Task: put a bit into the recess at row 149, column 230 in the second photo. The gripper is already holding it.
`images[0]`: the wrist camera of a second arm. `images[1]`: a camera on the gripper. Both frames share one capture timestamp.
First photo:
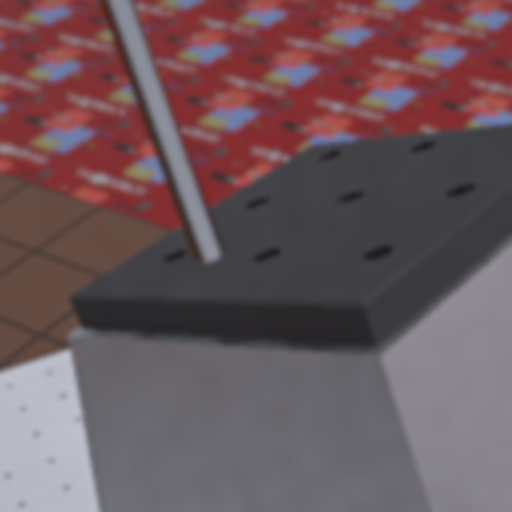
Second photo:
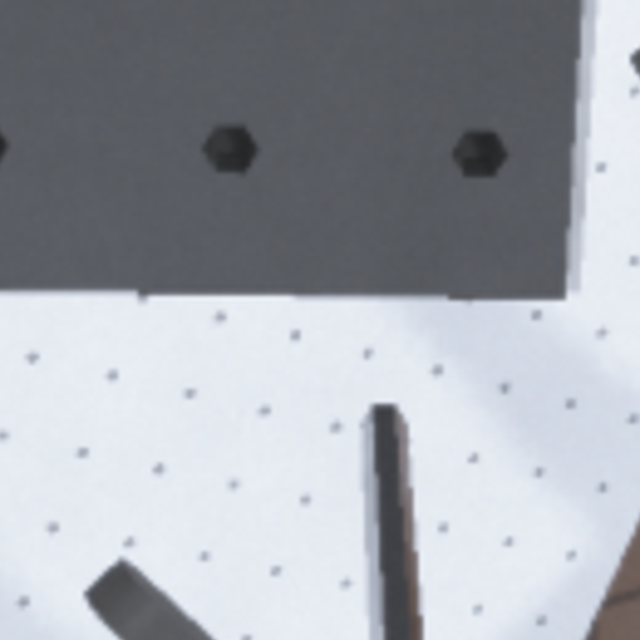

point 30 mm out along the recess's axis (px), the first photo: (188, 37)
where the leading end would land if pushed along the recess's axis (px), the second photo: (382, 370)
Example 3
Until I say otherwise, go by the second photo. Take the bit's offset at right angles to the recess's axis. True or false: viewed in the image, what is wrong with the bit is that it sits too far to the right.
True
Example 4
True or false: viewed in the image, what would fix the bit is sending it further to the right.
False
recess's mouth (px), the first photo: (266, 255)
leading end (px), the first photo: (210, 257)
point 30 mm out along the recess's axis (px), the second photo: (207, 313)
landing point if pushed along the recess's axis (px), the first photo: (236, 325)
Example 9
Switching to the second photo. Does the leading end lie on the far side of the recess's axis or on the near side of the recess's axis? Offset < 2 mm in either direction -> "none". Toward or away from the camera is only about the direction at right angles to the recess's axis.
far side
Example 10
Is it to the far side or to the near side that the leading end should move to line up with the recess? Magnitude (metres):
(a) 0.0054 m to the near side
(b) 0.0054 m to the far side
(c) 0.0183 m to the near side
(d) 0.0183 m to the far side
c
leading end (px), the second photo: (383, 420)
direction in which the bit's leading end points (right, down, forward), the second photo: [-0.04, -0.43, 0.90]
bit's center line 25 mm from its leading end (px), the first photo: (132, 44)
